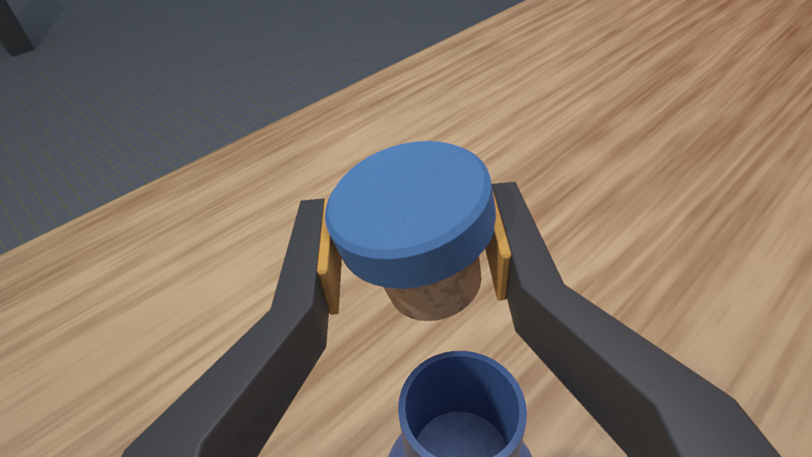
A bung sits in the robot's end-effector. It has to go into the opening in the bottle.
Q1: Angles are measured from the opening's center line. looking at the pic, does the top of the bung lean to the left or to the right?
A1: left
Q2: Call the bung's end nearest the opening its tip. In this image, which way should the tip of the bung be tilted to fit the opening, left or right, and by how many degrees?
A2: Left, 10 degrees
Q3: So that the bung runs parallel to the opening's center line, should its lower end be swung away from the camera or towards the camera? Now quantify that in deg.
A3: towards, 2°
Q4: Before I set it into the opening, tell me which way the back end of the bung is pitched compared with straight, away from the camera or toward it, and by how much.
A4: Toward the camera by 2°
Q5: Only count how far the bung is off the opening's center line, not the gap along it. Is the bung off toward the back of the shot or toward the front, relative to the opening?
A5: Toward the back
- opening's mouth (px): (461, 405)
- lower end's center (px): (434, 281)
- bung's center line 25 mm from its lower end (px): (404, 189)
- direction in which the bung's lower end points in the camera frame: [0.24, 0.69, 0.68]
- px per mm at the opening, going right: 5.3
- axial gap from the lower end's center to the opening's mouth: 13 mm
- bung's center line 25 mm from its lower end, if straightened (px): (429, 184)
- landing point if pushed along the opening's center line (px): (435, 318)
